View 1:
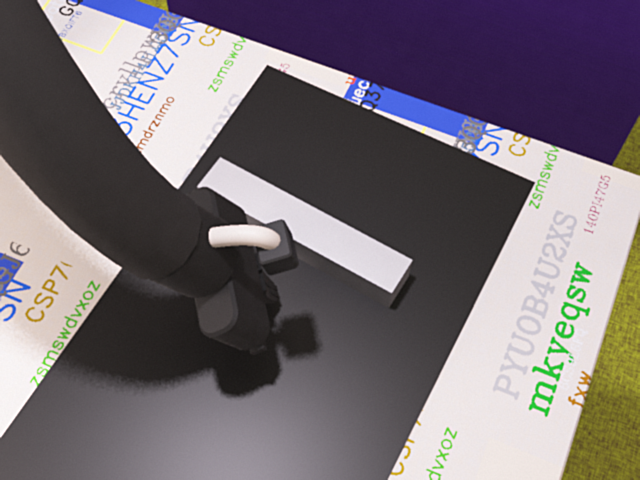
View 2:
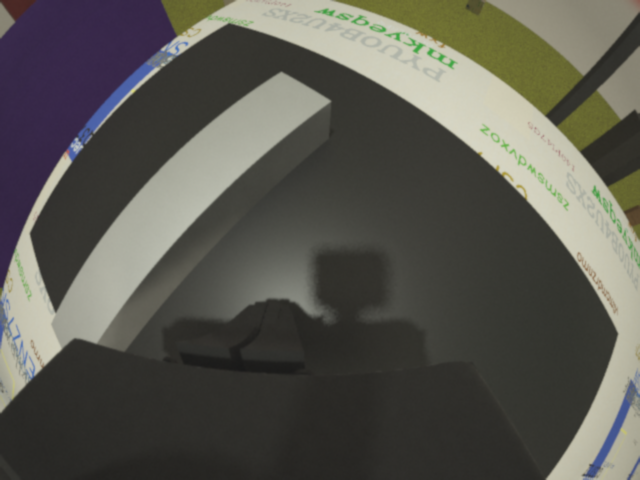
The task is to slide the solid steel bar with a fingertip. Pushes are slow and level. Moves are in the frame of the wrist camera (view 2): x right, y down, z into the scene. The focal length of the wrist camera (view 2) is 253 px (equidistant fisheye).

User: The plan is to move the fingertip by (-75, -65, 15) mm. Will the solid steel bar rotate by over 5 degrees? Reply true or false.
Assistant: true

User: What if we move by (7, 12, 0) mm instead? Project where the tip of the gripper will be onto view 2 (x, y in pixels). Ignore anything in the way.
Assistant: (286, 336)

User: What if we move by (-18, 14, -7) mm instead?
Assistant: (225, 343)

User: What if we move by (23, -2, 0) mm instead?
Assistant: (323, 306)

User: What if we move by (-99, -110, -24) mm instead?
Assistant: (93, 88)
